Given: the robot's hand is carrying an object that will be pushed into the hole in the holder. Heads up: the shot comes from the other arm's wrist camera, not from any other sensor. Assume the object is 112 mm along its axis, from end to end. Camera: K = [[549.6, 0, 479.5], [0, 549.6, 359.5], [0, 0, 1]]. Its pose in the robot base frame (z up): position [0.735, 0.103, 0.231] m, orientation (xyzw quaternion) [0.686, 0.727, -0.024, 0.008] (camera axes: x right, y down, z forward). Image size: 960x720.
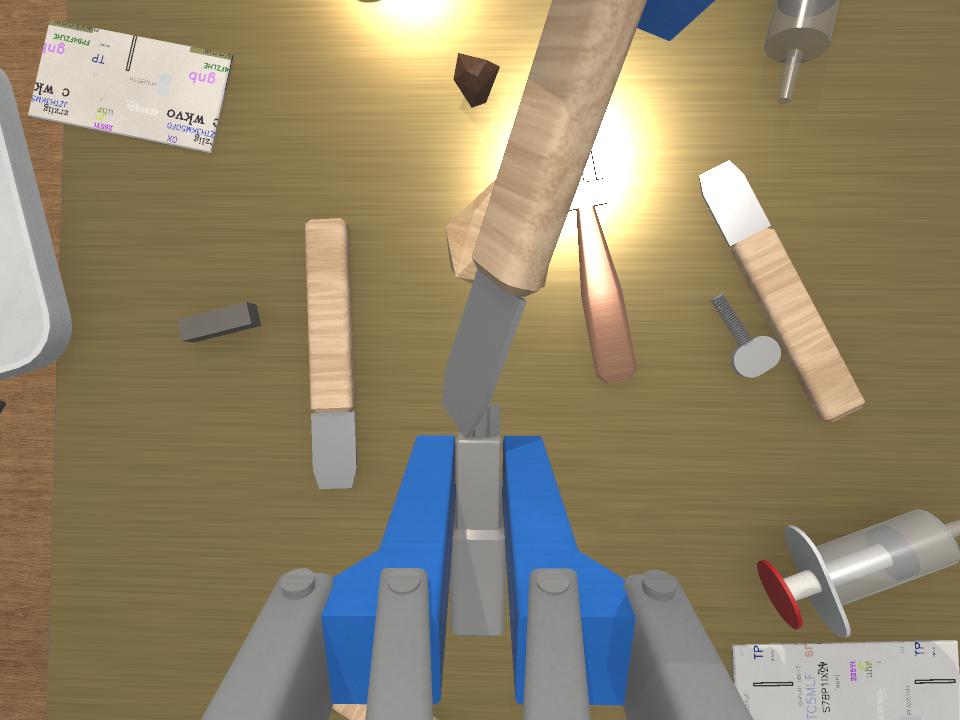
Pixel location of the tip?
(454, 419)

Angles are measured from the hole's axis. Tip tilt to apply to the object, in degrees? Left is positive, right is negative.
-17°

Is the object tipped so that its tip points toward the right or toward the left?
Its tip points toward the left.

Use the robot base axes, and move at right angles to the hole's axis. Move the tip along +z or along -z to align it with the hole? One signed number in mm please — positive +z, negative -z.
-6.1

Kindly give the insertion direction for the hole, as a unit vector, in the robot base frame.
[0.97, 0.04, -0.25]

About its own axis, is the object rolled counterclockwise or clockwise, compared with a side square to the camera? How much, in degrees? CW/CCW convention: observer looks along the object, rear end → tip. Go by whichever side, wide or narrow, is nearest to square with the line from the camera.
Counterclockwise, 33°

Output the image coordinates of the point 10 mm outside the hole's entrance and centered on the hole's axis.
(480, 376)

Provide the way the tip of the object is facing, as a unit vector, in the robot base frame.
[0.89, -0.27, -0.37]

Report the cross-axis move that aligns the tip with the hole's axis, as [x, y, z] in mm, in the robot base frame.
[-1.8, 5.2, -6.1]

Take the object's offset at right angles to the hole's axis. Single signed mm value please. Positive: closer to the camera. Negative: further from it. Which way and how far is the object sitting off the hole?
5.9

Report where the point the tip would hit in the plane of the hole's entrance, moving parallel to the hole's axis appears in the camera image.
(454, 428)

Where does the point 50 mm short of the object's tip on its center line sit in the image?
(533, 187)

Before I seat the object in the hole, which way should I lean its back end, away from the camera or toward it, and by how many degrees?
Away from the camera, by 9 degrees.

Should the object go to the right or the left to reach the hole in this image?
The right

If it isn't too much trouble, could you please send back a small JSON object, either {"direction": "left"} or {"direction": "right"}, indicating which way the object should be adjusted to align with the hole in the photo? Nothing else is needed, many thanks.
{"direction": "right"}

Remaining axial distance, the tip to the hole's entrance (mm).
2.1 mm

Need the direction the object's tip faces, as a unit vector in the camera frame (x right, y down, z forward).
[-0.30, 0.88, 0.36]

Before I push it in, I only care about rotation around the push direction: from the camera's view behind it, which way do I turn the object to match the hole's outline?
Clockwise

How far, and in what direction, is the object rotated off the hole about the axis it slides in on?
29 degrees counterclockwise

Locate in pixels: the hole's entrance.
(480, 419)
